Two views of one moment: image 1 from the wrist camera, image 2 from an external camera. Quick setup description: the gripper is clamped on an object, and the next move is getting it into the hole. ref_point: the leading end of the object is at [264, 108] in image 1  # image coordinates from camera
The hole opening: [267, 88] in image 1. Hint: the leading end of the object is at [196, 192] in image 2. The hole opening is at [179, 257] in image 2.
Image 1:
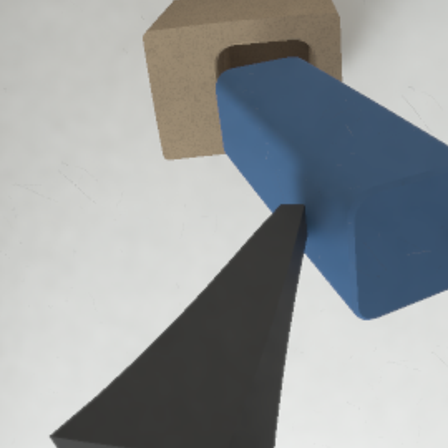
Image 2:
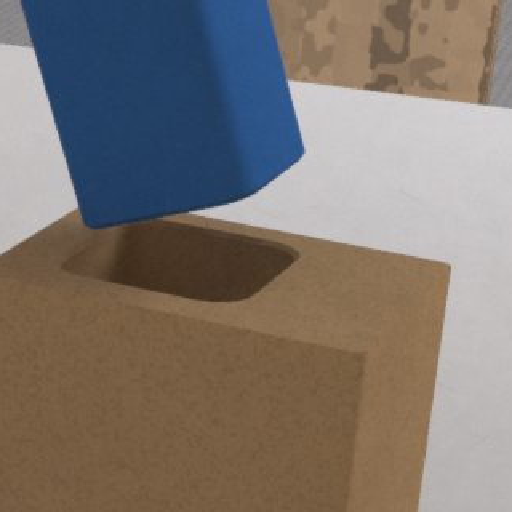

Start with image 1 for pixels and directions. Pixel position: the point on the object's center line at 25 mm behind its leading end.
[287, 127]

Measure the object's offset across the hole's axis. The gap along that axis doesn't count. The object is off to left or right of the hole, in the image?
Left

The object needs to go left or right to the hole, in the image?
Right

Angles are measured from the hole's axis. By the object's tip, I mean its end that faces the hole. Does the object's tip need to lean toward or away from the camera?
It needs to lean toward the camera.

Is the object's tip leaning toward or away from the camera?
It's leaning away from the camera.

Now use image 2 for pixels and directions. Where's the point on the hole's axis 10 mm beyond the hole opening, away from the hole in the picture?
[182, 211]

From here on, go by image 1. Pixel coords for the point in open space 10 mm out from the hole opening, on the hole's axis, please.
[267, 96]

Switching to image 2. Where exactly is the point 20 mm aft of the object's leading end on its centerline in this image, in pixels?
[171, 98]

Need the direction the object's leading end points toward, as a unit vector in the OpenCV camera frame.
[0.28, 0.92, 0.26]

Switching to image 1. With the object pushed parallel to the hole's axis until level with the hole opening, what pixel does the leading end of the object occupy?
[265, 96]

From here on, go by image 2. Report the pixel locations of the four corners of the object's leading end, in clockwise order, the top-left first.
[81, 232], [152, 184], [309, 153], [245, 201]

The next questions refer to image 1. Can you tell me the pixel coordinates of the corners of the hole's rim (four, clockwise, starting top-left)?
[214, 47], [312, 38], [317, 128], [226, 137]

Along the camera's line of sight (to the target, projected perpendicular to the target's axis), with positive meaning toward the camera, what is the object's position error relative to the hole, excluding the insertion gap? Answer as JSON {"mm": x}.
{"mm": -3.6}

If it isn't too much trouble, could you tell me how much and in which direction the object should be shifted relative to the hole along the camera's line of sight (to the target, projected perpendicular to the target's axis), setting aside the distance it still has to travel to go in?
3.6 mm toward the camera

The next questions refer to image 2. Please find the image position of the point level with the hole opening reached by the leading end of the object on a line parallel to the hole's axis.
[191, 254]

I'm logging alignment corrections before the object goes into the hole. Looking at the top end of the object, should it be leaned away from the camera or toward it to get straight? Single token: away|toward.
toward

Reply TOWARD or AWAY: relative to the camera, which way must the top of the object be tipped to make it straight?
TOWARD
